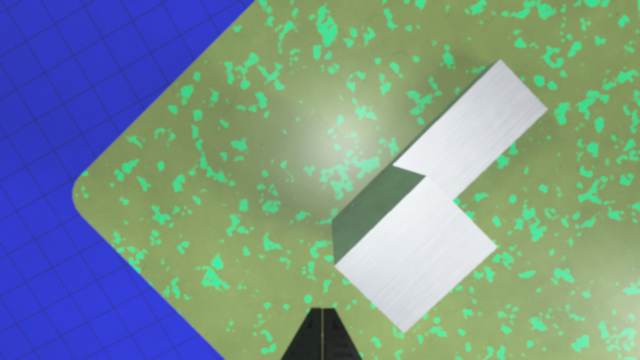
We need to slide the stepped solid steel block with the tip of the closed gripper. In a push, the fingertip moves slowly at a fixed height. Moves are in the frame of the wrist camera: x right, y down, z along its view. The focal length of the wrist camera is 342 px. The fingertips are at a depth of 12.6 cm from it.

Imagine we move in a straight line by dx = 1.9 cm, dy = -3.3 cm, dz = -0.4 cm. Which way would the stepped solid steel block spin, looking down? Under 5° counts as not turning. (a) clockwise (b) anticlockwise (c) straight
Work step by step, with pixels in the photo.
The push goes from [322, 329] to [374, 241].
In the photo, it goes mostly up.
The center of mass is at [411, 208]. Projected to the push's height, it's at [435, 226].
The push's line passes left of the center of mass.
Pushing up, left of the center of mass, turns it clockwise.
Answer: a
